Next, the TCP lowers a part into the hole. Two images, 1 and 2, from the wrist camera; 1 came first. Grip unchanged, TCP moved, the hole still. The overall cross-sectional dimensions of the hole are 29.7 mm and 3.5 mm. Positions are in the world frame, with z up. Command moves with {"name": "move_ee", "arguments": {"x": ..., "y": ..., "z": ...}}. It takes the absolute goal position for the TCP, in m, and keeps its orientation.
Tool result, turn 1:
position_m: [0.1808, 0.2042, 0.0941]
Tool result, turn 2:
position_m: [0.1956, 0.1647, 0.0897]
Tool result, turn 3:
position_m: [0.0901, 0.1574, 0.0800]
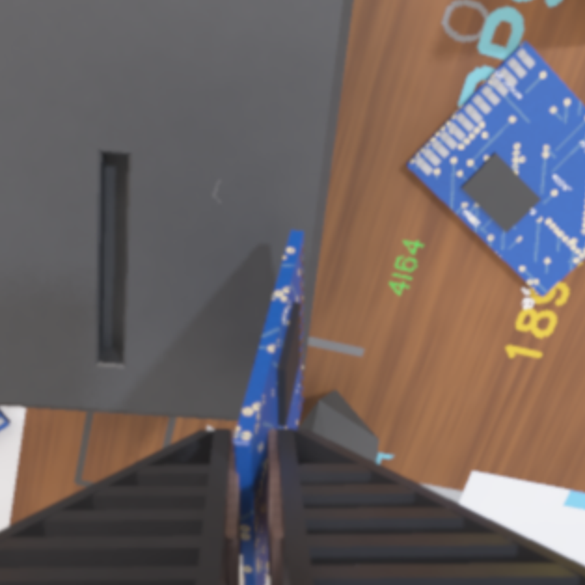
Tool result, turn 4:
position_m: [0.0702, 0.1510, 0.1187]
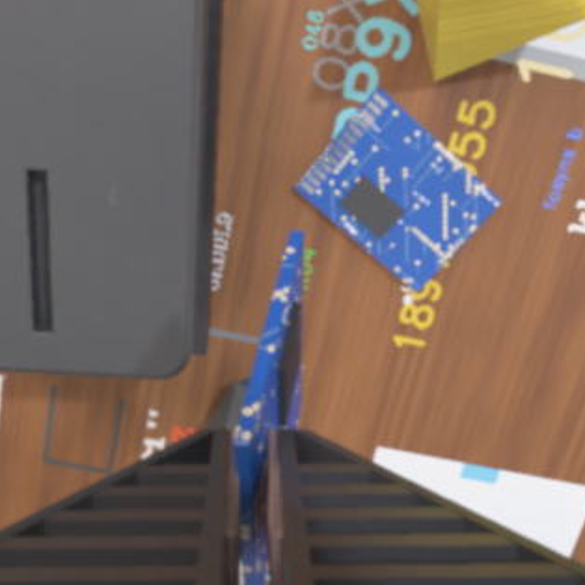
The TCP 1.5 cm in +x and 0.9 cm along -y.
{"name": "move_ee", "arguments": {"x": 0.0852, "y": 0.1420, "z": 0.1187}}
